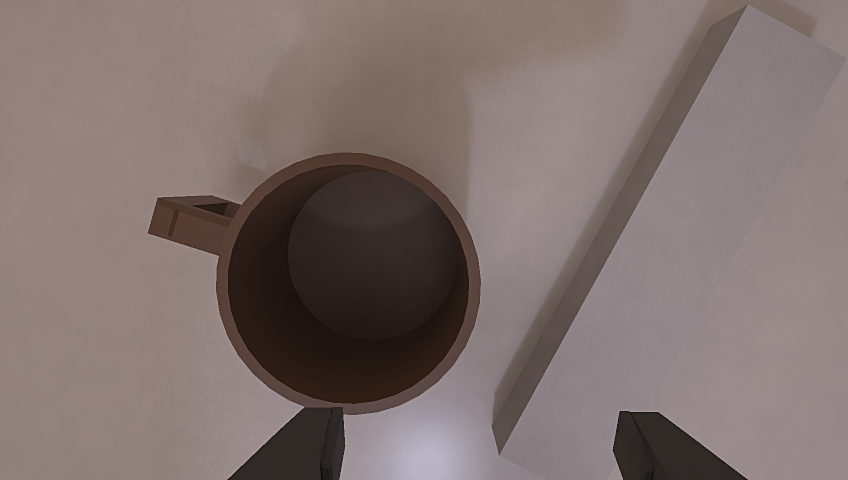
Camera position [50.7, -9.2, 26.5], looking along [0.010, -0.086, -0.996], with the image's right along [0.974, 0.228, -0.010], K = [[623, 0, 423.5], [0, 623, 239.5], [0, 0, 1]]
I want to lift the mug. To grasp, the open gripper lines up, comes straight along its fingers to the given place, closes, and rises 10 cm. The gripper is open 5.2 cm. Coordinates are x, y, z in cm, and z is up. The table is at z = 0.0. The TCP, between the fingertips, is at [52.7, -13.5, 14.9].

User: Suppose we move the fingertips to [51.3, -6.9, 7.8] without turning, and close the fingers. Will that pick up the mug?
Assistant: No

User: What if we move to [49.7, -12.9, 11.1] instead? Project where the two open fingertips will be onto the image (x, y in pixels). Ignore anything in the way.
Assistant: [255, 317] and [462, 320]

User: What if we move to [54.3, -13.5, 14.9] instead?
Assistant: [425, 444] and [696, 448]

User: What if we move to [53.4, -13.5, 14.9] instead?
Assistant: [381, 434] and [652, 438]
